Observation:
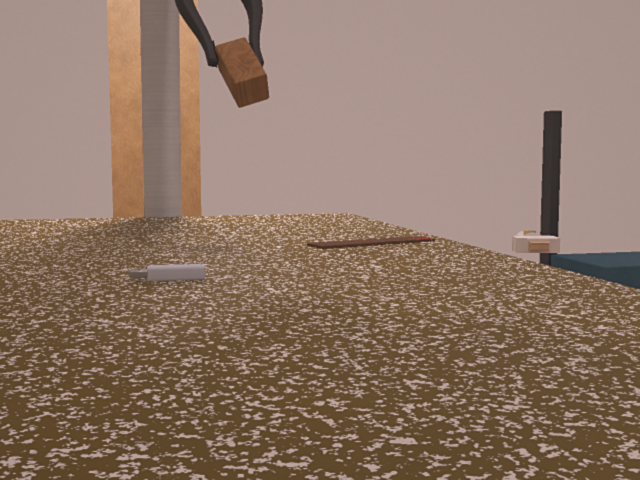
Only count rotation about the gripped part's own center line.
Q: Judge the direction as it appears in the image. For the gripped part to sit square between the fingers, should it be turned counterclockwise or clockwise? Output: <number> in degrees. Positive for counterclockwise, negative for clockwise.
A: -19

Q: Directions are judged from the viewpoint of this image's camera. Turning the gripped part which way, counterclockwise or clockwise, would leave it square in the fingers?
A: clockwise
